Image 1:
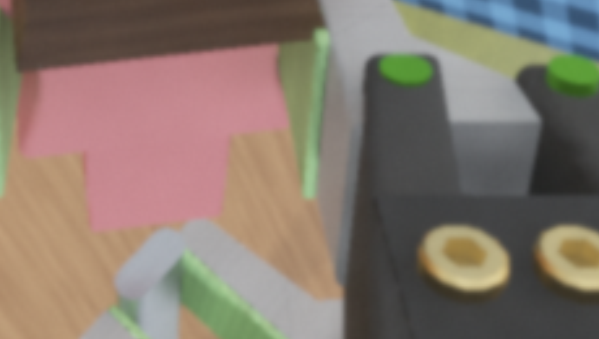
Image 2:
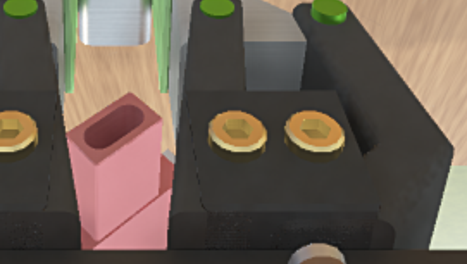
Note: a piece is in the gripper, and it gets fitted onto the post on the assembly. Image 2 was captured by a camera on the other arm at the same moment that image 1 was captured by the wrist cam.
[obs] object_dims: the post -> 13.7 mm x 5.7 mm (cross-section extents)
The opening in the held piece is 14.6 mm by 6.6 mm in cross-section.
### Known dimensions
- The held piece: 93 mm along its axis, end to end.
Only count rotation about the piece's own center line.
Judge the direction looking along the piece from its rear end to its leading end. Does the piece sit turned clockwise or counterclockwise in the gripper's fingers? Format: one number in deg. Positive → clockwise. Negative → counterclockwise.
-8

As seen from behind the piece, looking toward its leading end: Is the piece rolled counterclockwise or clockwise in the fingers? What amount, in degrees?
counterclockwise, 8°

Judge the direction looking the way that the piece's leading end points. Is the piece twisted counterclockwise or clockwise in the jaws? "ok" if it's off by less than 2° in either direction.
counterclockwise

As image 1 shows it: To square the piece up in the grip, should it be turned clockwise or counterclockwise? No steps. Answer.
clockwise
